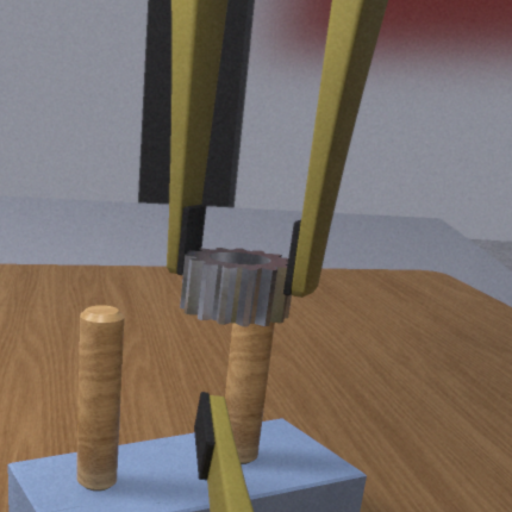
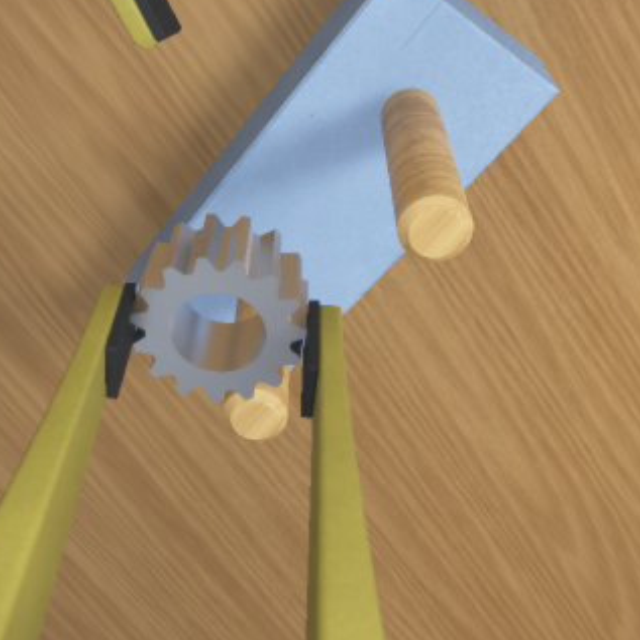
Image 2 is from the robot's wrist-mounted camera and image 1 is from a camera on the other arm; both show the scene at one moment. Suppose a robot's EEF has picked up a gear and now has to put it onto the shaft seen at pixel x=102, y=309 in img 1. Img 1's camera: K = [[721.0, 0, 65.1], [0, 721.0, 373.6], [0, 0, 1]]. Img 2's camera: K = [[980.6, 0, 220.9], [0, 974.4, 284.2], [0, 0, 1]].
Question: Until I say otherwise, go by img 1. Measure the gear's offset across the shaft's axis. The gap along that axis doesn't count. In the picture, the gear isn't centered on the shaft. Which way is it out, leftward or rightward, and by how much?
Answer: Rightward, 33 mm
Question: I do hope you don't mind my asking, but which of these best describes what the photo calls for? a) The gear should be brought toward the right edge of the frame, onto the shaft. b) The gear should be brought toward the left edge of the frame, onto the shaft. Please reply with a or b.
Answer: b
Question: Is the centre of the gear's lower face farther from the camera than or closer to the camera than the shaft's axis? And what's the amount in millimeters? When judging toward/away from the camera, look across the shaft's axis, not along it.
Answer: Closer, 6 mm
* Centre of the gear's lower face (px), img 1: (233, 311)
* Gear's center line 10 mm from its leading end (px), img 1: (238, 271)
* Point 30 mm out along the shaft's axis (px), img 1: (106, 193)
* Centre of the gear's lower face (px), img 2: (225, 285)
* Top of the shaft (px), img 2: (436, 234)
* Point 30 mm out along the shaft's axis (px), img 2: (459, 343)
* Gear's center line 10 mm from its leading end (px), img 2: (219, 321)
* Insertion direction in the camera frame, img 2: [0.09, -0.51, 0.85]
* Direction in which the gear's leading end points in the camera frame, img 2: [0.09, -0.54, 0.84]
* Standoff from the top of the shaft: 3 mm
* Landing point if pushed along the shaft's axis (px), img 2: (227, 274)
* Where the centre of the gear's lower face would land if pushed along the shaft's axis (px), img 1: (232, 324)
